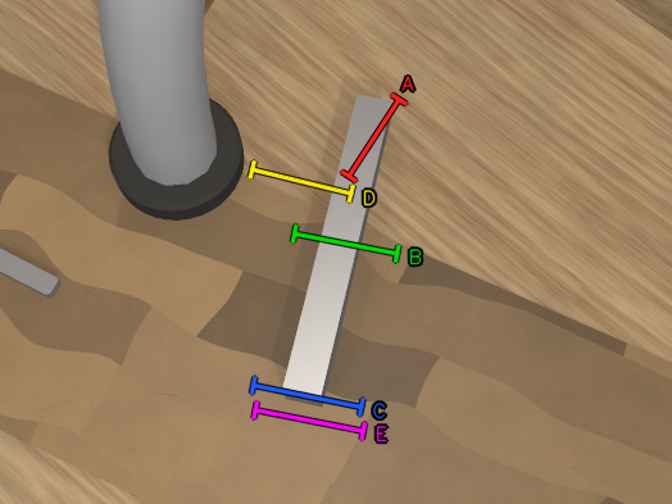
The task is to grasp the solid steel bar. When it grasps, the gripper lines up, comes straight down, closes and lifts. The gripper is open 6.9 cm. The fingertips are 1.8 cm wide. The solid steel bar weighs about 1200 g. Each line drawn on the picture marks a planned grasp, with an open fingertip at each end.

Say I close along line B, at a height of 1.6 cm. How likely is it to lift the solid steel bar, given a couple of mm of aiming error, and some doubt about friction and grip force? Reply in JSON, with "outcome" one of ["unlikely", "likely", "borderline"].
{"outcome": "likely"}
